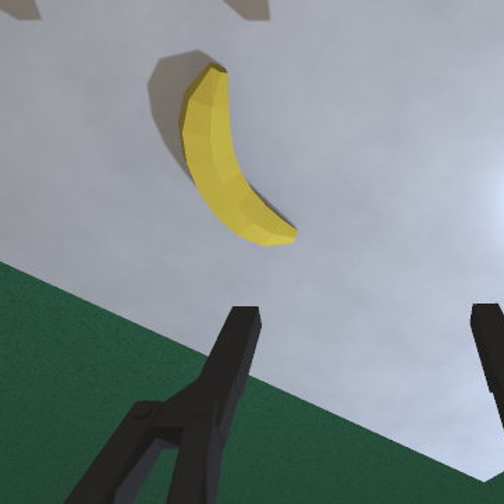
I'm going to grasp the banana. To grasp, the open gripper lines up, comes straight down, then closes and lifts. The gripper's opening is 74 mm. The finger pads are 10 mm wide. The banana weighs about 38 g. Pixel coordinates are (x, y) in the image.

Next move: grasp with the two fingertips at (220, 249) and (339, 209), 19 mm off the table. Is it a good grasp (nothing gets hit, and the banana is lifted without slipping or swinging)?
No
